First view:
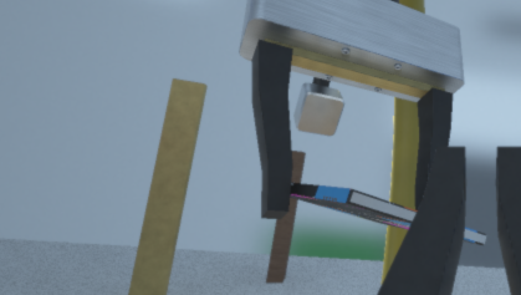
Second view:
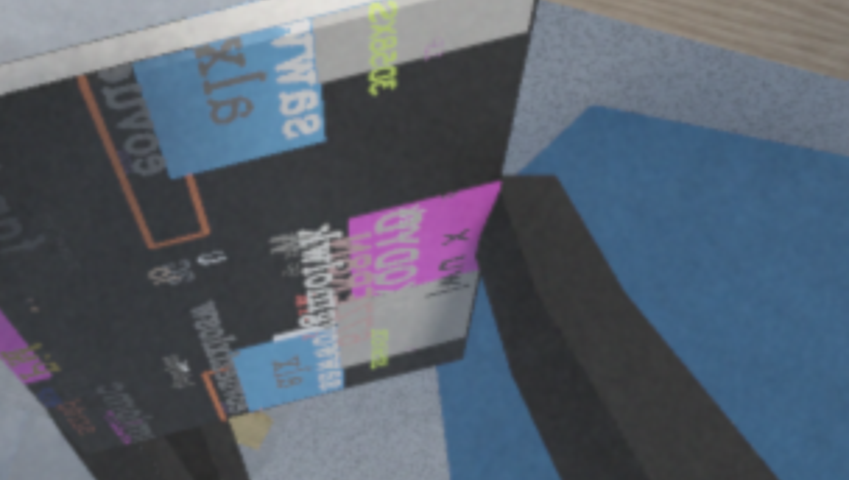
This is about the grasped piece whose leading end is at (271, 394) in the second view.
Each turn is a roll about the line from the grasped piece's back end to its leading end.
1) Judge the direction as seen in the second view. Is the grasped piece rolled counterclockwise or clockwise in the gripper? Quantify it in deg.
counterclockwise, 12 degrees
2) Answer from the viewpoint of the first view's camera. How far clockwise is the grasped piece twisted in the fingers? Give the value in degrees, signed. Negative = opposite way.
+12
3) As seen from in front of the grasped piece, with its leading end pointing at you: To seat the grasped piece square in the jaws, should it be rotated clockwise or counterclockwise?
counterclockwise
